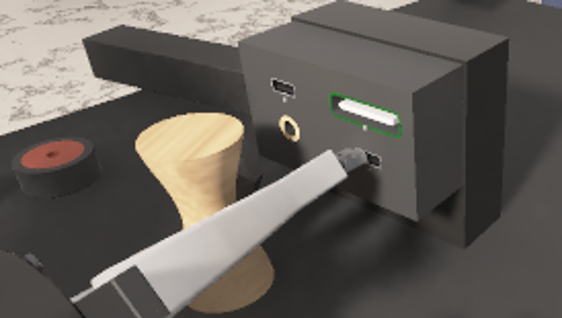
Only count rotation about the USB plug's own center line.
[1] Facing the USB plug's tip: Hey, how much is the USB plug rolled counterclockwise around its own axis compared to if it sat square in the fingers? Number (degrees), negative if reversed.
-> 23
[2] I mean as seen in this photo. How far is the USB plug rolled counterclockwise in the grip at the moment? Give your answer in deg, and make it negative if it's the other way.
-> -23
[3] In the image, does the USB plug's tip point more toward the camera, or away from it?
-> Away
